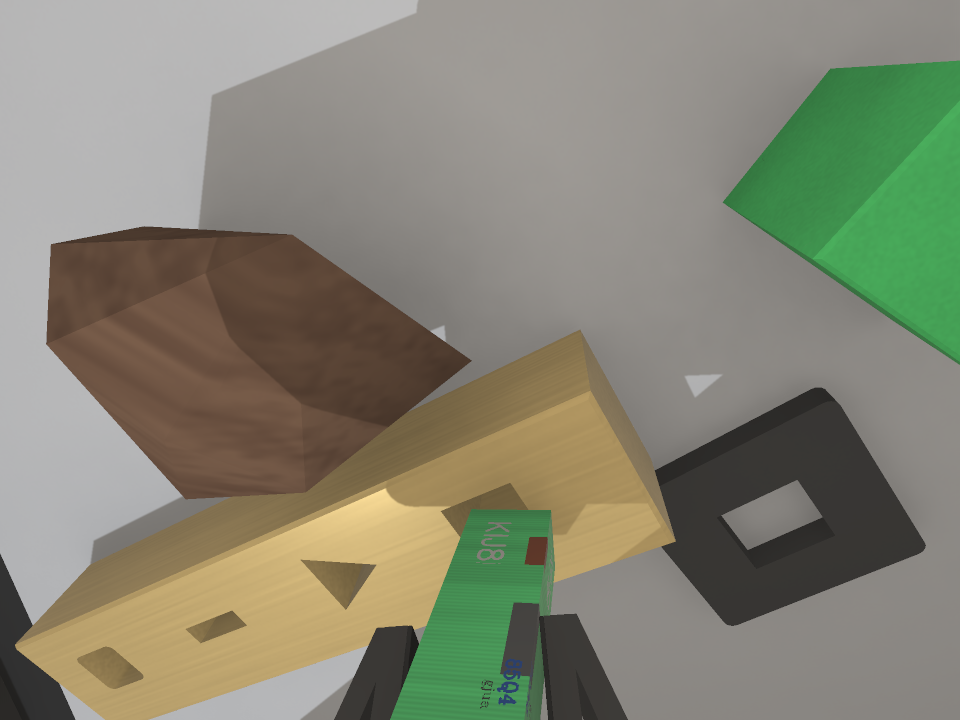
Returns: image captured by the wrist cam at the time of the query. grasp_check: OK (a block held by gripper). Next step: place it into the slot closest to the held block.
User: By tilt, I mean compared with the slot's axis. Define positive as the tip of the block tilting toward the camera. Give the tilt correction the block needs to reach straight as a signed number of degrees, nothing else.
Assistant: 10
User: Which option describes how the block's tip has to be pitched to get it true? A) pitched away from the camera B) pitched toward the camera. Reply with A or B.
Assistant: B
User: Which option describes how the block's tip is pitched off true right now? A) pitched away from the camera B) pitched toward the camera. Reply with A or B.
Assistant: A
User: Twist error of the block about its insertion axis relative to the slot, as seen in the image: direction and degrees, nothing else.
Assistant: clockwise 23°
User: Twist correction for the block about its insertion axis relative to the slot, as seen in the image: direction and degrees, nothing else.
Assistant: counterclockwise 23°
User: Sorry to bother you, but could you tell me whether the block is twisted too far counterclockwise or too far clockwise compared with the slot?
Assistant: Clockwise
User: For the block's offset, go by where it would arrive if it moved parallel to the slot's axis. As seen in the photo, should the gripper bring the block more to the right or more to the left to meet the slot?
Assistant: It should bring it more to the left.
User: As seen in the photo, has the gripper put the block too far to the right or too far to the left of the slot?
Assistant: It has put it too far to the right.
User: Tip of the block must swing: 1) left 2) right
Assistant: 1
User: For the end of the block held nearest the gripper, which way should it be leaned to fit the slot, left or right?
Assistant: right
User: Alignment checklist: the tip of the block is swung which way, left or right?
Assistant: right
